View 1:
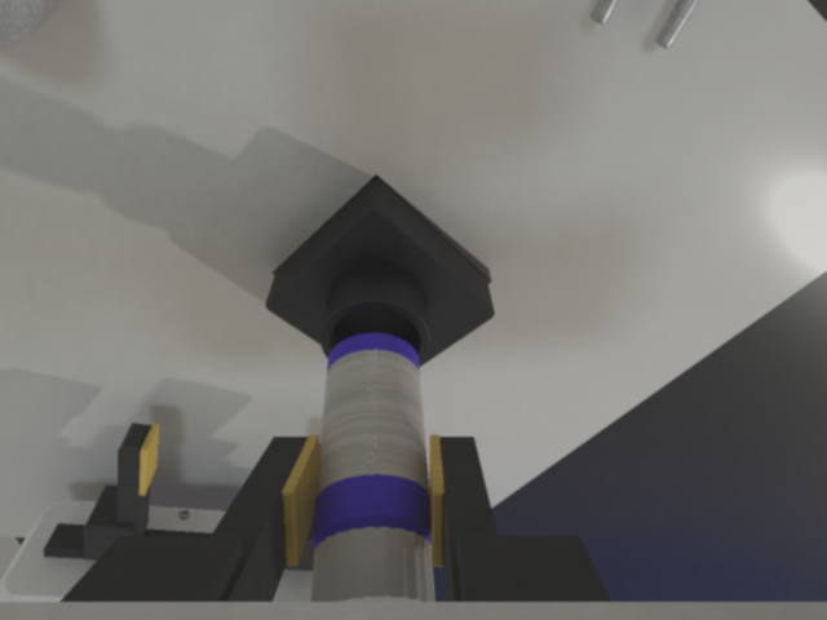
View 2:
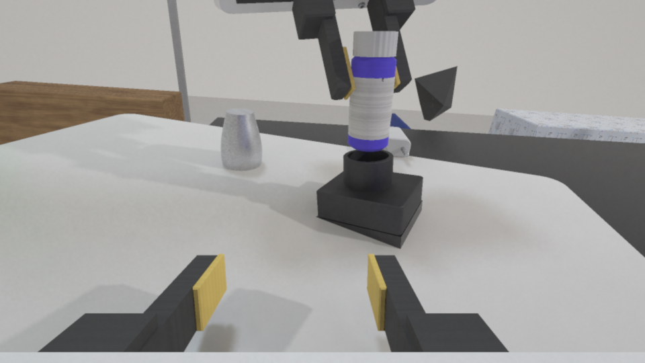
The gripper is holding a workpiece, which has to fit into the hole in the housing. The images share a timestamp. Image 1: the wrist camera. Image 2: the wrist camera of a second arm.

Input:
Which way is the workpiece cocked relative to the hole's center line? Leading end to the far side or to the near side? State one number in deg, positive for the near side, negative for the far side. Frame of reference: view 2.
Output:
-2.9
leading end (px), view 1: [373, 358]
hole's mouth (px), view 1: [375, 343]
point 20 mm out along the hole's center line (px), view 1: [372, 397]
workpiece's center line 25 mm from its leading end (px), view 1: [373, 437]
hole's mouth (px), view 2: [368, 155]
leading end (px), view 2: [367, 145]
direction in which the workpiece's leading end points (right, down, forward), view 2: [0.00, 0.90, 0.43]
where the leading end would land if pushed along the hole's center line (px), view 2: [367, 155]
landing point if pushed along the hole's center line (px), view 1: [374, 343]
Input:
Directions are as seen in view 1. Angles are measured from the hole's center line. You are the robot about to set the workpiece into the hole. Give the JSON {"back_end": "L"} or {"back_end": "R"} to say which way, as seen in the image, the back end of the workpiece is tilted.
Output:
{"back_end": "R"}
